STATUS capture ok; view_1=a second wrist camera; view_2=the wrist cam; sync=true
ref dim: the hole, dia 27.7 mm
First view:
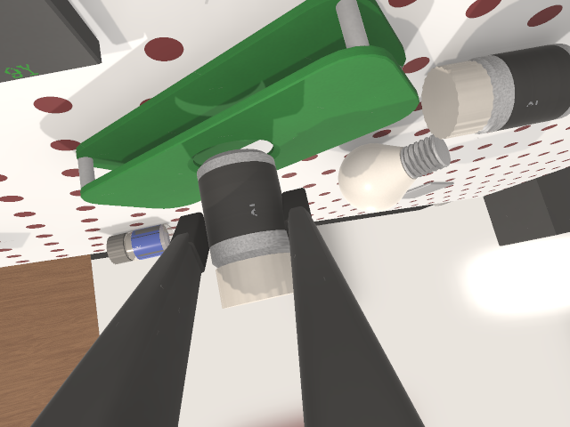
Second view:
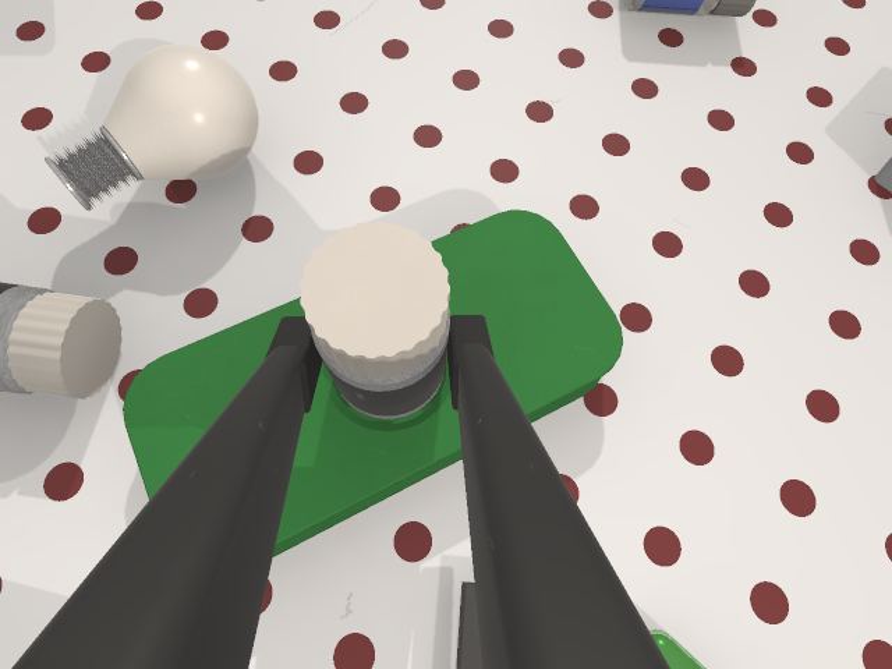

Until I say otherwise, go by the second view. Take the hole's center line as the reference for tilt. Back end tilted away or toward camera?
toward
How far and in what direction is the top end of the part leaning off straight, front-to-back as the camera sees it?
2° toward the camera
